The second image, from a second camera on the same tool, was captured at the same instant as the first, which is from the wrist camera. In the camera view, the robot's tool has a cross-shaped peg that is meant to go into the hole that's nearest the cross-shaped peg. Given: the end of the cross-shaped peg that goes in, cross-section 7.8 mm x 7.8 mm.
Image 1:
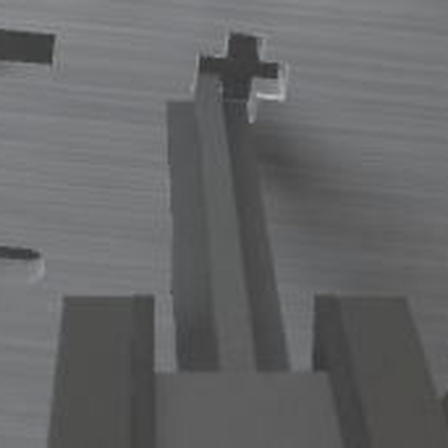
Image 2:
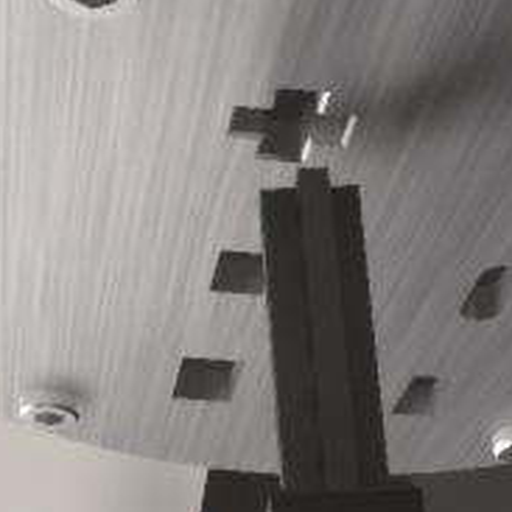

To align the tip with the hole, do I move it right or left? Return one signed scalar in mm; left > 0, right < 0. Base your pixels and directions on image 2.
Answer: 1.4
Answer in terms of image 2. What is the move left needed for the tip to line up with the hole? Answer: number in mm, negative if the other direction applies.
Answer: 1.4
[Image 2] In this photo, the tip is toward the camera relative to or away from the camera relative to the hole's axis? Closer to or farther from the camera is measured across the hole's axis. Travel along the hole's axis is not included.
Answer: away
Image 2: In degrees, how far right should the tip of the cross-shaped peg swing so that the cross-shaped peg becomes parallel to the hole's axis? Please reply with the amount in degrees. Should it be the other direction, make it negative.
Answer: 4
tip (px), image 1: [206, 111]
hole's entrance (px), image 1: [241, 77]
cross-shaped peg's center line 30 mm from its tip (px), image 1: [232, 371]
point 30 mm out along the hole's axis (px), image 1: [281, 281]
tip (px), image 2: [308, 195]
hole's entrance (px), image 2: [290, 127]
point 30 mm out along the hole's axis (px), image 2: [289, 483]
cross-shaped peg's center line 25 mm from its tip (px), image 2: [334, 486]
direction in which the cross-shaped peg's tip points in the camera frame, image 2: [-0.05, -0.94, 0.32]
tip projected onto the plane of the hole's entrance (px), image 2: [308, 155]
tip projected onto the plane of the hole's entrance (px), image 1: [203, 93]
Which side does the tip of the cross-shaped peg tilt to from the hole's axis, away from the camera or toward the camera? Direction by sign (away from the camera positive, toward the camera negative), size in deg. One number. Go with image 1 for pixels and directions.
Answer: -4
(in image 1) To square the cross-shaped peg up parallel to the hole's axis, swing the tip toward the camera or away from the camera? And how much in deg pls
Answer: away, 4°
